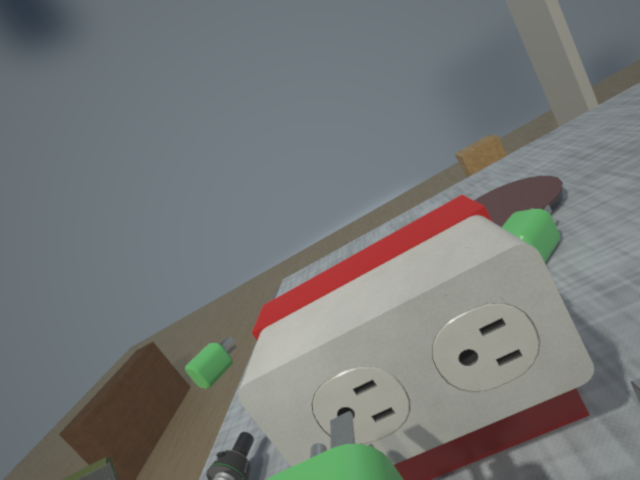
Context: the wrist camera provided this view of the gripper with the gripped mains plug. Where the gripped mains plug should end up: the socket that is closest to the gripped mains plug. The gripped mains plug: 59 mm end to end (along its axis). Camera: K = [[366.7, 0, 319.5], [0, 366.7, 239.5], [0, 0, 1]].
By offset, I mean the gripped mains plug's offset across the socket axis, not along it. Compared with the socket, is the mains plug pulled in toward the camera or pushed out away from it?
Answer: Pulled in

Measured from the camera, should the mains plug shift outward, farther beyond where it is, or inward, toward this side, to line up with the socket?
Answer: Outward
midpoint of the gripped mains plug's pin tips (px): [336, 440]
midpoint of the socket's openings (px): [360, 407]
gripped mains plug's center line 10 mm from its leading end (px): [337, 471]
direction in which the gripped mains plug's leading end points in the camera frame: [0.02, -0.27, 0.96]
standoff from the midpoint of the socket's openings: 19.9 mm
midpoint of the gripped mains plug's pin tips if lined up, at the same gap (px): [365, 457]
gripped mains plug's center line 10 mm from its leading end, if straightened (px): [336, 471]
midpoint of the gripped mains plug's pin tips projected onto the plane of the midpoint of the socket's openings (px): [336, 391]
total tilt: 2 degrees
